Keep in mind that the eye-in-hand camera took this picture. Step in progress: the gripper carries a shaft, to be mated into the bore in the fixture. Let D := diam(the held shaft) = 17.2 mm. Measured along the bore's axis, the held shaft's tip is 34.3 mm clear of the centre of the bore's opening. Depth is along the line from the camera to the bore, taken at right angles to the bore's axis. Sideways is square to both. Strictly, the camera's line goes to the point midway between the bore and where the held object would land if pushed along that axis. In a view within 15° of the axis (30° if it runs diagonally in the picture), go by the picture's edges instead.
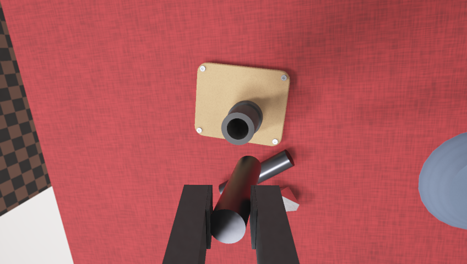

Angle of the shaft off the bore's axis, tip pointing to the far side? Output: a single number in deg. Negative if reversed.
3

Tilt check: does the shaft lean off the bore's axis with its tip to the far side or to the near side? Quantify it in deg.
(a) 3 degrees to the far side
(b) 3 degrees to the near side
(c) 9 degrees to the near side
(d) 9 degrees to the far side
a

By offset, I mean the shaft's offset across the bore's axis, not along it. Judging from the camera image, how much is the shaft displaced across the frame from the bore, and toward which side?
20.6 mm toward the right

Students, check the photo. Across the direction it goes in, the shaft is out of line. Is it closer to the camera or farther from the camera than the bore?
Farther

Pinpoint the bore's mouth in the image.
[237, 129]

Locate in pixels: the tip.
[248, 167]

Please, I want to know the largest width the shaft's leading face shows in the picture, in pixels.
25

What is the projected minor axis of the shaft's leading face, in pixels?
23

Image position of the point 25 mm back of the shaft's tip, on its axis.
[243, 181]

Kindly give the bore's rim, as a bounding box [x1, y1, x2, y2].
[226, 118, 248, 139]

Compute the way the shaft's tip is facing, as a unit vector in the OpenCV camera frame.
[0.18, -0.24, 0.95]

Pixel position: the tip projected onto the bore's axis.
[227, 143]

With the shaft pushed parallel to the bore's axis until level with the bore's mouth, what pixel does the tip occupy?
[255, 150]
